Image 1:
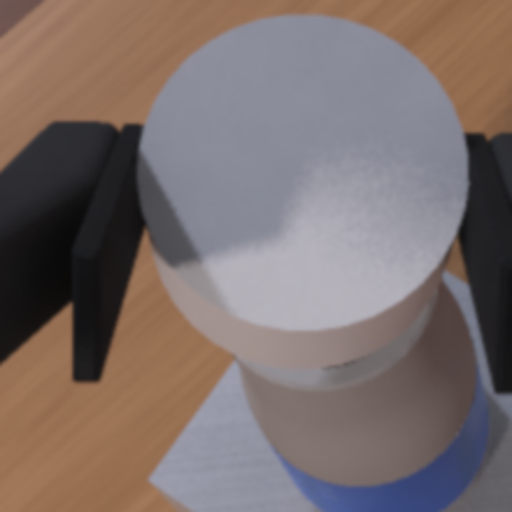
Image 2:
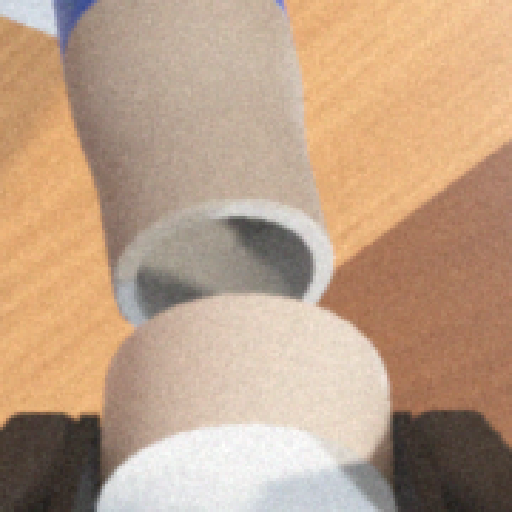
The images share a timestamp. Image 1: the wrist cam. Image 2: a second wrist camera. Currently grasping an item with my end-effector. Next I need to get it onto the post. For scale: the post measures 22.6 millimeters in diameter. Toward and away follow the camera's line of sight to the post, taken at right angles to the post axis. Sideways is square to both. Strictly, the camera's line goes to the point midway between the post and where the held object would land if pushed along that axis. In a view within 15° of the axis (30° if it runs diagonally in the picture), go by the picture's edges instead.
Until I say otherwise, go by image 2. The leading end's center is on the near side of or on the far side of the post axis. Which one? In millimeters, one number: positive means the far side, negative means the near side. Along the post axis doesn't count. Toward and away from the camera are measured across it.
0

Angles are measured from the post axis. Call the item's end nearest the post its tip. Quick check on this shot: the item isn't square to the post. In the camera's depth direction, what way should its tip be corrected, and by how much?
Toward the camera, 6°

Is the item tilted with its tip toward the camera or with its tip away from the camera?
It's tilted 6° with its tip away from the camera.
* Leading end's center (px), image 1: (301, 221)
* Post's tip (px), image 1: (321, 276)
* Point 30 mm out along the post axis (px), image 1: (271, 155)
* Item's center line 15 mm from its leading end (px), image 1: (302, 171)
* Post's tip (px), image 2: (224, 280)
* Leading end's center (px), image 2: (246, 392)
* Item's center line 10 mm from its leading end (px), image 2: (246, 472)
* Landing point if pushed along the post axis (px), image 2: (223, 282)
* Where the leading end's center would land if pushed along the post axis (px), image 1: (322, 272)

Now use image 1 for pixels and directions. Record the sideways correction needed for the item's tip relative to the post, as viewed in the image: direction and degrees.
Right, 6°

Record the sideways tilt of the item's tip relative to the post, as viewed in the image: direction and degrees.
Left, 6°
